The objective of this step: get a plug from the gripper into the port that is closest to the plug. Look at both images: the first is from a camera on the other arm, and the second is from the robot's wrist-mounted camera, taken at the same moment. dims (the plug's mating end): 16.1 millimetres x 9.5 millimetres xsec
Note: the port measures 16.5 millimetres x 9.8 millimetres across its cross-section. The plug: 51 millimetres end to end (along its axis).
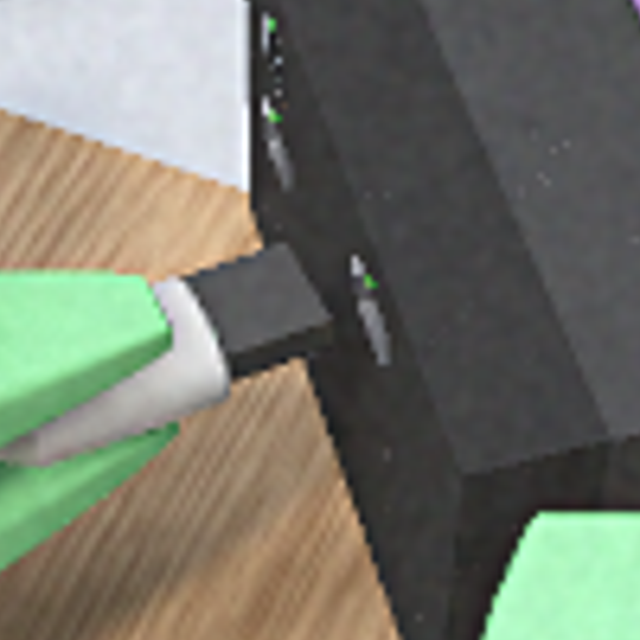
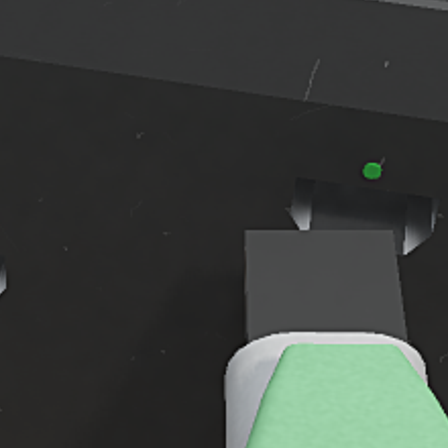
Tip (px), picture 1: [310, 301]
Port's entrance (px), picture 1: [370, 314]
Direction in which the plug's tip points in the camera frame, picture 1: [0.90, -0.32, 0.28]
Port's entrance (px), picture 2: [361, 218]
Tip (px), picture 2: [316, 258]
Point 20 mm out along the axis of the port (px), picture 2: [349, 348]
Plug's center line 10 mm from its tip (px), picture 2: [321, 325]
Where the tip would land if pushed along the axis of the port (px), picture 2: [322, 212]
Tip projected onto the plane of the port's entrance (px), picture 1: [361, 289]
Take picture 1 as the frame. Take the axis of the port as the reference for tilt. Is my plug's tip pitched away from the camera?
Yes.
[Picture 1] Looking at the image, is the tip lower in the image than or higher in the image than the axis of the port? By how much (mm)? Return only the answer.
3.8 mm higher
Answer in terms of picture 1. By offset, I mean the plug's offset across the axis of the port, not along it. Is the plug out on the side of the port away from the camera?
Yes
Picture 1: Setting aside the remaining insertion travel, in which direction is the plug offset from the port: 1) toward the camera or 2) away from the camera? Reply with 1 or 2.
2
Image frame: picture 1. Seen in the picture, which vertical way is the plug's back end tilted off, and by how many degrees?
Down, 6°
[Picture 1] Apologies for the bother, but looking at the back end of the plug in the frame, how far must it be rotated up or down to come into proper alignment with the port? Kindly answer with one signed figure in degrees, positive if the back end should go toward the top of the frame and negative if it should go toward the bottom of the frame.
+6°
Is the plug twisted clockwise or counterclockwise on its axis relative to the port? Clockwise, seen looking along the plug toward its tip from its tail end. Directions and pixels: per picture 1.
Counterclockwise
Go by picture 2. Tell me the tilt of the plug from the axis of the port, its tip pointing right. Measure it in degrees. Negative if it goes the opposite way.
-8
